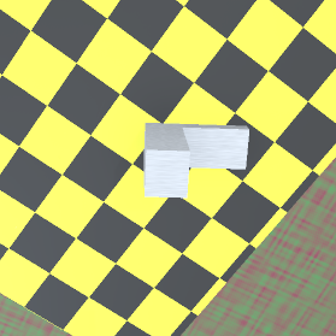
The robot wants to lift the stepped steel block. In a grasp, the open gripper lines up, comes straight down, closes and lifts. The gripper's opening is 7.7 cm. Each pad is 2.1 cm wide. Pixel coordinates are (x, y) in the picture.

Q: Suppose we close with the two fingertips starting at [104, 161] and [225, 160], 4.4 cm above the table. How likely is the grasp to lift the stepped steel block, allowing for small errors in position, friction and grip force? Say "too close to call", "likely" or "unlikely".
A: likely
